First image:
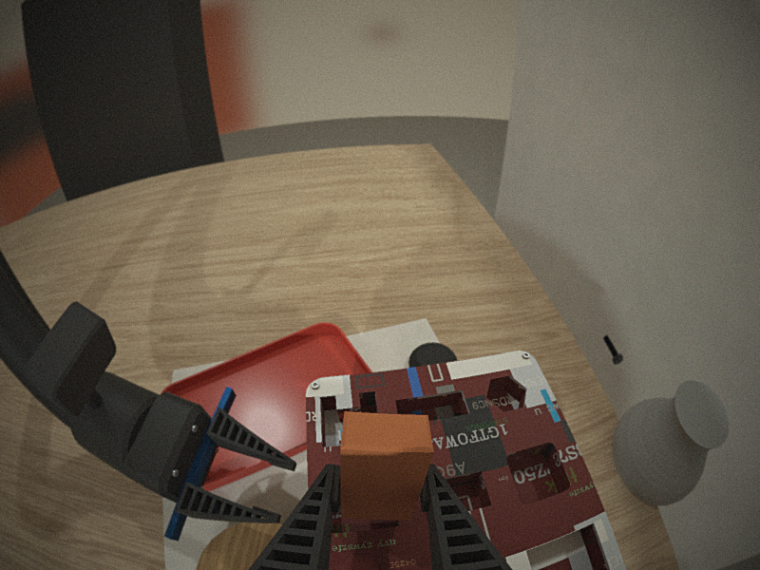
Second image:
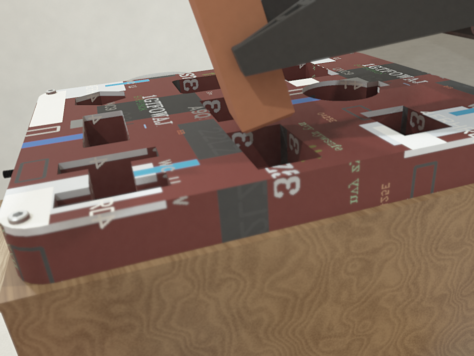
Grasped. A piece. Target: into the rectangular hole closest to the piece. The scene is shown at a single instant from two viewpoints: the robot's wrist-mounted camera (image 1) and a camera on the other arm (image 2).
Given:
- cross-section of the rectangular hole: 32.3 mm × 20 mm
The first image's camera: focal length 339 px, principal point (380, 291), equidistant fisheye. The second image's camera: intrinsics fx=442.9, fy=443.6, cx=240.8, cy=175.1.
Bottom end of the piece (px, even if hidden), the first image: (376, 504)
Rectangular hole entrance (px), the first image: (359, 510)
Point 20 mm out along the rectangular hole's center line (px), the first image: (356, 500)
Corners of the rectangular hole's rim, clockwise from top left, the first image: (322, 493), (392, 485), (399, 526), (325, 533)
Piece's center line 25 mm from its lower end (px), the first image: (380, 474)
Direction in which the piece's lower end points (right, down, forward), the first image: [-0.08, 0.90, 0.43]
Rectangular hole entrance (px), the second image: (270, 144)
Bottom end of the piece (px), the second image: (260, 115)
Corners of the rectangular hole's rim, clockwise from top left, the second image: (225, 133), (280, 123), (322, 157), (258, 169)
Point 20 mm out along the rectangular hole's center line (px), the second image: (268, 81)
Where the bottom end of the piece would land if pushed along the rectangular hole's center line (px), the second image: (261, 136)
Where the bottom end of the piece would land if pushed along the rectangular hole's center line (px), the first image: (376, 507)
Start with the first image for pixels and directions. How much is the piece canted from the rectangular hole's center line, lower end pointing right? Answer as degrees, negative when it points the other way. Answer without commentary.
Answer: -5.4
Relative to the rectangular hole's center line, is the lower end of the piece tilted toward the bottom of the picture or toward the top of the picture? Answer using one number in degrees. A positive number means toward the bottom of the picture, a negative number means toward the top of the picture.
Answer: 14.9
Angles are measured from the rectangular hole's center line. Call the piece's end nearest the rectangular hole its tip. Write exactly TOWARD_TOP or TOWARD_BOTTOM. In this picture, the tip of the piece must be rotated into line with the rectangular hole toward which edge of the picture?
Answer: TOWARD_TOP
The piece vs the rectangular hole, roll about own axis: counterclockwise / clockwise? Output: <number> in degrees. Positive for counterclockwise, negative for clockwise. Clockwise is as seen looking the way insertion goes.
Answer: -7.9
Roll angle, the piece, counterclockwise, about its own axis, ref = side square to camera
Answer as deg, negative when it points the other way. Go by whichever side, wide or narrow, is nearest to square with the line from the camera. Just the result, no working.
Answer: 7.2
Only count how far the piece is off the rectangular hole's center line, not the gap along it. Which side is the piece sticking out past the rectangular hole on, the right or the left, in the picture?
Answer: right
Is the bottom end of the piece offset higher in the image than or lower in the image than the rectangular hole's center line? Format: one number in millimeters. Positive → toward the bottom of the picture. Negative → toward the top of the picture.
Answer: -1.3
